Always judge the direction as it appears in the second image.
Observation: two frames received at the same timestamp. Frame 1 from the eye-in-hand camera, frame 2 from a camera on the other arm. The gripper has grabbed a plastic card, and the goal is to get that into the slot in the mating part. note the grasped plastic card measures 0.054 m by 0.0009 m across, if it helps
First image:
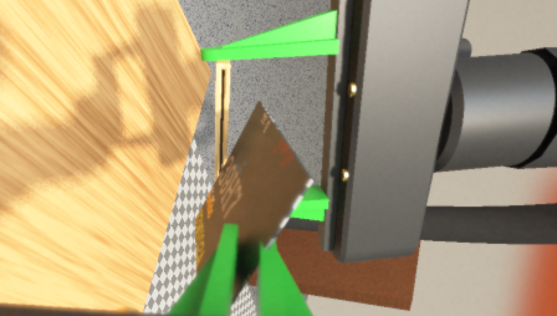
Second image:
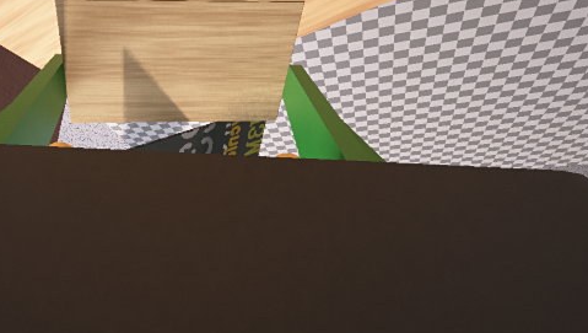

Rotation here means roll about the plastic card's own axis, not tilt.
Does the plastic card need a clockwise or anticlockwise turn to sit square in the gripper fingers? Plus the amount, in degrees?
Clockwise, 26.2°
